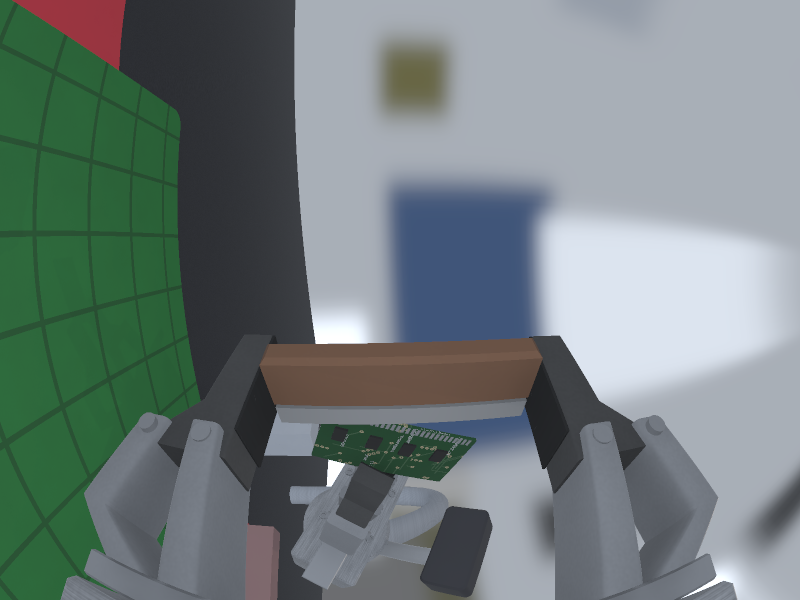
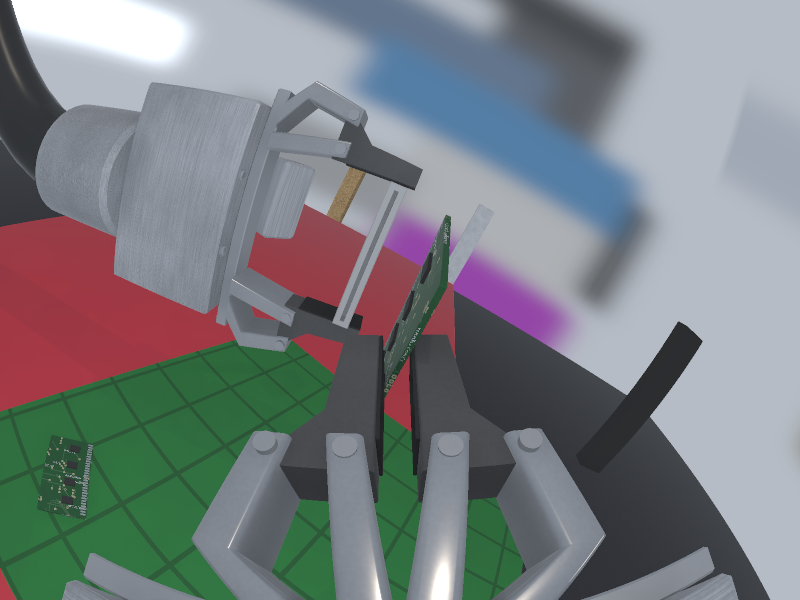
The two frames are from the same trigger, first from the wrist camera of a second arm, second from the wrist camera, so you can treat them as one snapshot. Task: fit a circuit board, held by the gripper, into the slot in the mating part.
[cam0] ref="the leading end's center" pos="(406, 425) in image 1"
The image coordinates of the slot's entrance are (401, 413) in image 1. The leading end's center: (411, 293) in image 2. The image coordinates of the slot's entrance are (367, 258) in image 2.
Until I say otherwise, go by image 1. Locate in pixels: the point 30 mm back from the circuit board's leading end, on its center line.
(381, 463)
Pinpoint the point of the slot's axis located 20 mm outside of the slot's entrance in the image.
(401, 450)
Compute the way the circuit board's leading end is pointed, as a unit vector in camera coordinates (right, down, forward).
[0.34, -0.79, -0.51]
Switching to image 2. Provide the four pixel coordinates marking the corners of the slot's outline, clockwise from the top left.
(393, 191), (398, 193), (344, 320), (340, 319)
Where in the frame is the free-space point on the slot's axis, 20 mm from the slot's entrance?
(362, 270)
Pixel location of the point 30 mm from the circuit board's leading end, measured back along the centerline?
(398, 358)
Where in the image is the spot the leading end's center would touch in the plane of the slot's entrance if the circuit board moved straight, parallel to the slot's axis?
(408, 270)
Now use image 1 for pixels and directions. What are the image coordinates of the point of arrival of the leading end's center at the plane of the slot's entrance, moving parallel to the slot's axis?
(407, 368)
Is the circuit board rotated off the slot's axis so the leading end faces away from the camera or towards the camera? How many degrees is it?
Away, 3 degrees
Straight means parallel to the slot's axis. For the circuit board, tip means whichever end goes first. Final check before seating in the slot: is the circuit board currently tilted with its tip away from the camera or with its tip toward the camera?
It is tilted with its tip 3° away from the camera.
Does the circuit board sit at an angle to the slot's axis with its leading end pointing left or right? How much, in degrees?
Right, 20 degrees
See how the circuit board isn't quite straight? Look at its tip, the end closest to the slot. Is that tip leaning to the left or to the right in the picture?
Right
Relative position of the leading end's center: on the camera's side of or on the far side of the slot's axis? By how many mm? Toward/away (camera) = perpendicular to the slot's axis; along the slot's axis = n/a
Far side, 18 mm
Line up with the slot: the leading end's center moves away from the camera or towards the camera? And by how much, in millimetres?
Towards, 18 mm
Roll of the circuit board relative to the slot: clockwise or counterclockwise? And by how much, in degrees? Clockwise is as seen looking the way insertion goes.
Counterclockwise, 3 degrees
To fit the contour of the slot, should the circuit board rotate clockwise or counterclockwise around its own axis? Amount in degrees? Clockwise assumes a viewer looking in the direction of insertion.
Clockwise, 3 degrees
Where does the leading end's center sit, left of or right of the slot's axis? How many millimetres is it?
Right, 1 mm
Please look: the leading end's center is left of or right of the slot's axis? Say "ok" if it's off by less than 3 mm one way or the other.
ok
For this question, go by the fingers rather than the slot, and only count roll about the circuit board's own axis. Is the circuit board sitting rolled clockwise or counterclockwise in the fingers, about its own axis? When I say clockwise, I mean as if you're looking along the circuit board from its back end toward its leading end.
Clockwise
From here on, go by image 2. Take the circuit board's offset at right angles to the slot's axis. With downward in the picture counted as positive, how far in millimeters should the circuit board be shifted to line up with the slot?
-5 mm
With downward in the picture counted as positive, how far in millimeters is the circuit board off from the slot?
+5 mm
